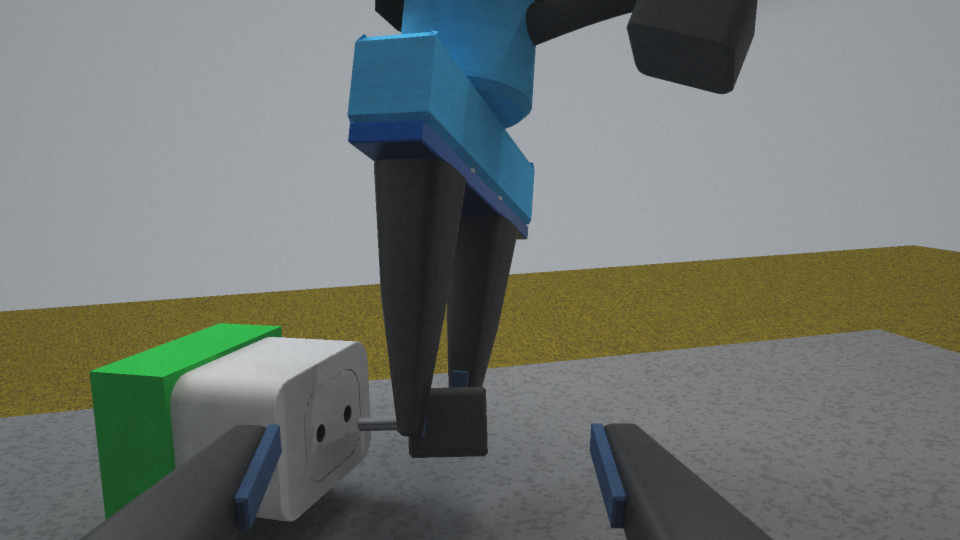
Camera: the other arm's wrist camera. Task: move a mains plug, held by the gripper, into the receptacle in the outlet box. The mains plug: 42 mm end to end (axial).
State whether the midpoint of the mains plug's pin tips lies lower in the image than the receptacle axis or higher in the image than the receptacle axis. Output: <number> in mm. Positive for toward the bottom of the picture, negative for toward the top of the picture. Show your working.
Leading end at [362, 424], receptacle at [334, 423]
Gap along the axis ≈ 9.7 mm
Pushed straight in, it lands at [336, 421]
Its miss has a component of 1.7 px toward the top of the picture
Scale that way ≈ 3.04 px/mm
Offset = 1.7 / 3.04 = 0.6 mm
Answer: -0.6

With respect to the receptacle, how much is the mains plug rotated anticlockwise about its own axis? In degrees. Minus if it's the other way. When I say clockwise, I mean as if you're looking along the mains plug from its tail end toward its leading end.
-20

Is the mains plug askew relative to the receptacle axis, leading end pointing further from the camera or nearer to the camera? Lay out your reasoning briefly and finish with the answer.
If it were straight, the mains plug would be seen about 65° from end-on
It's seen about 81° from end-on
Its tail end leans 81 - 65 = 16° further from the camera, so its leading end points nearer to the camera
Answer: nearer

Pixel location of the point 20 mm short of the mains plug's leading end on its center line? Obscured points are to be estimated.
[422, 422]

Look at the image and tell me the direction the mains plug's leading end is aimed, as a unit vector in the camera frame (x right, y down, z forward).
[-1.00, 0.03, 0.02]

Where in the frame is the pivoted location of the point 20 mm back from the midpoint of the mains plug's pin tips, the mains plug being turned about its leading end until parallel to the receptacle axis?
[418, 428]
